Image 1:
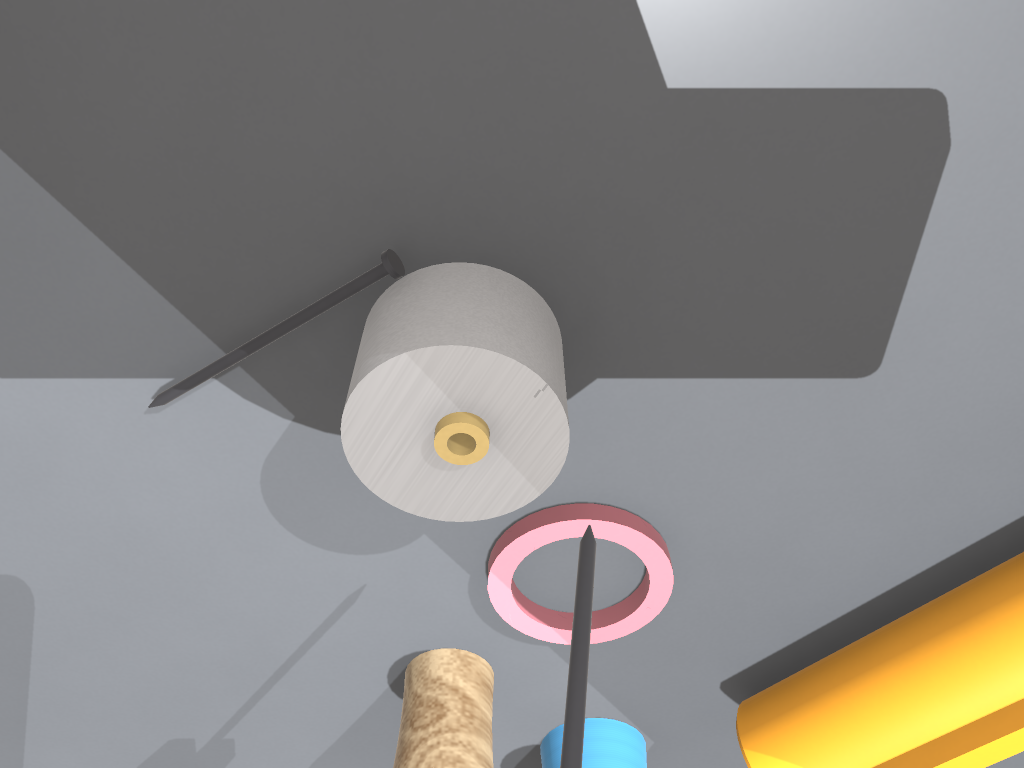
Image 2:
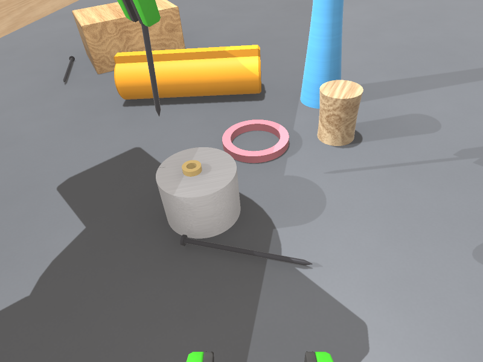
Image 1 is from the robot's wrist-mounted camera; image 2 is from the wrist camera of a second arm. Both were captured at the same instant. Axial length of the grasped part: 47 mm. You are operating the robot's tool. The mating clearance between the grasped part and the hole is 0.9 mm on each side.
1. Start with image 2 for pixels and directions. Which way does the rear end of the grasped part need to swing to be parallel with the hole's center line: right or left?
Left
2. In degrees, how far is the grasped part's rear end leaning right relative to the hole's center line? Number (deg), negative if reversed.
4
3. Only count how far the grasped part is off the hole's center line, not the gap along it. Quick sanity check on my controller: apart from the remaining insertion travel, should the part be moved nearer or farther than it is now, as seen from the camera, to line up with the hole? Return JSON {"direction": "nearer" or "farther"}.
{"direction": "nearer"}
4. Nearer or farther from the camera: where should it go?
nearer
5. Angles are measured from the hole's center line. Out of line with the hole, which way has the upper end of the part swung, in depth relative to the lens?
Toward the lens
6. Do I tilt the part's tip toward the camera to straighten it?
Yes.
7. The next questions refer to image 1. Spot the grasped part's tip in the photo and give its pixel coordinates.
(589,525)
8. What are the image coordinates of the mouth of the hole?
(461,444)
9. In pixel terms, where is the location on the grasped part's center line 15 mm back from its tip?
(581,633)
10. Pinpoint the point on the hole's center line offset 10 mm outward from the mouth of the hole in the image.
(457,498)
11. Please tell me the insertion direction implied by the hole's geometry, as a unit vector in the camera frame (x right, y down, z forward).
[0.00, -0.59, 0.81]
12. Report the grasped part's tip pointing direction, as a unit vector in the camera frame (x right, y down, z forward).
[0.13, -0.60, 0.79]
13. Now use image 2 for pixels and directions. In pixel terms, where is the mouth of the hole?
(191,165)
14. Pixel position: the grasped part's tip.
(159,116)
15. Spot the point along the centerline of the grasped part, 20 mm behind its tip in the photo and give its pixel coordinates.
(150,64)
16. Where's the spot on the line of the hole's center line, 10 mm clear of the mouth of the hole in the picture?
(186,142)
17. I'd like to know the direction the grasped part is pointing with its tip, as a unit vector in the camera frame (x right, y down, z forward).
[-0.03, 0.71, 0.71]
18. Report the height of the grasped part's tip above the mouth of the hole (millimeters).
15.0
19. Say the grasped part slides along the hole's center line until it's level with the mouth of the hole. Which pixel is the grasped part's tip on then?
(167,150)
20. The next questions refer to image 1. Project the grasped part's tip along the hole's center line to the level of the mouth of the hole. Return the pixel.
(581,441)
